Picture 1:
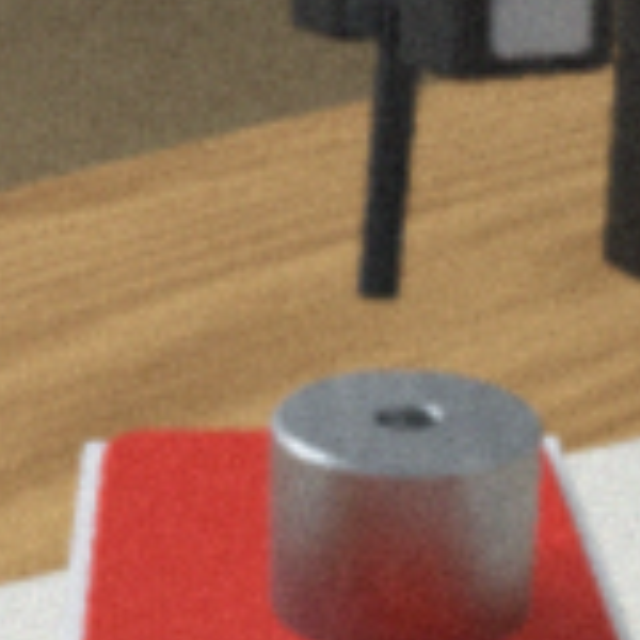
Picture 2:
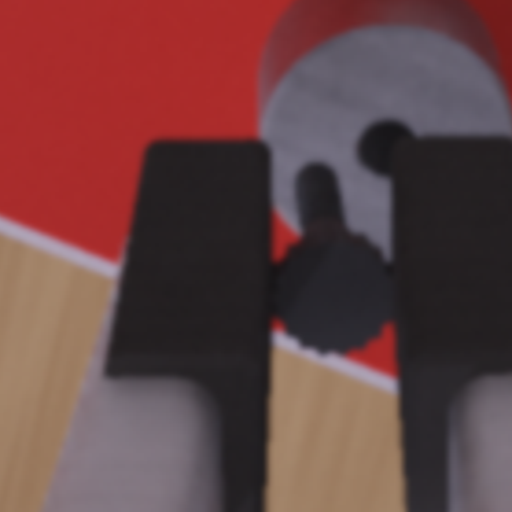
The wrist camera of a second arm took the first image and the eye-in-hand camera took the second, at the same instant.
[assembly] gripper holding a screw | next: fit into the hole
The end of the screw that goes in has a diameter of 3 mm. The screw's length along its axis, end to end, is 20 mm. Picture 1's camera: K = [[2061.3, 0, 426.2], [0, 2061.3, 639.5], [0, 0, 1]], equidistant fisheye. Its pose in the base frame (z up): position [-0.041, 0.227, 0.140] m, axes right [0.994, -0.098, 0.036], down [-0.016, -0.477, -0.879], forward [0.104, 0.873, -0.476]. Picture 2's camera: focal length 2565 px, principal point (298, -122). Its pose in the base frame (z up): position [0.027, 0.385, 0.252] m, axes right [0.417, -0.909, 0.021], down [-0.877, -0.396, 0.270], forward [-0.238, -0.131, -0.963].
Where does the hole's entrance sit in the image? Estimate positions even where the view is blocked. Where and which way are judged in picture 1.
(407, 416)
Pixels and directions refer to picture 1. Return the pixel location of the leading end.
(377, 294)
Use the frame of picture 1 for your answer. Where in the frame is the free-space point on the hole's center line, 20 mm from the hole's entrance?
(417, 114)
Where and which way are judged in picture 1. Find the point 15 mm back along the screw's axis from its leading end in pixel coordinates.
(397, 71)
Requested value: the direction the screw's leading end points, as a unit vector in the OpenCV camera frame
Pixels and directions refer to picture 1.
[-0.09, 0.88, 0.47]
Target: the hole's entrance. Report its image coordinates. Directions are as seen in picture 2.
(389, 150)
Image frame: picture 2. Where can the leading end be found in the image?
(316, 182)
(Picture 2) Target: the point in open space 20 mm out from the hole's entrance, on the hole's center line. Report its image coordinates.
(407, 274)
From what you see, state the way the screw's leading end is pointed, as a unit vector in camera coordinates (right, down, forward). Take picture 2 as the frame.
[-0.05, -0.22, 0.97]
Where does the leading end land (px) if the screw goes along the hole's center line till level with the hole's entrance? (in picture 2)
(313, 144)
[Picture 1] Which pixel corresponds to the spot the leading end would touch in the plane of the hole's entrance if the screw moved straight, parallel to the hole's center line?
(375, 388)
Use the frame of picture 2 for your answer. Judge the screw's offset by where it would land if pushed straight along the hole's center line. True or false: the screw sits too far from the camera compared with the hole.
False
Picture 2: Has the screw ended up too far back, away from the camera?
No
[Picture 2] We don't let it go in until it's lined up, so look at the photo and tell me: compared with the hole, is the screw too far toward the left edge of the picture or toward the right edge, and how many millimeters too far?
Toward the left edge, 5.0 mm
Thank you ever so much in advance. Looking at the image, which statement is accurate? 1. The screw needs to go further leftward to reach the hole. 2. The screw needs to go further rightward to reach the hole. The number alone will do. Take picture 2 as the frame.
2
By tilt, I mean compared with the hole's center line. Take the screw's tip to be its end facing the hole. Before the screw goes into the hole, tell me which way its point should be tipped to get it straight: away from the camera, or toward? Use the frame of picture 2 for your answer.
Toward
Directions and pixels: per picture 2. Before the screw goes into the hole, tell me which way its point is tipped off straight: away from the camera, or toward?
Away
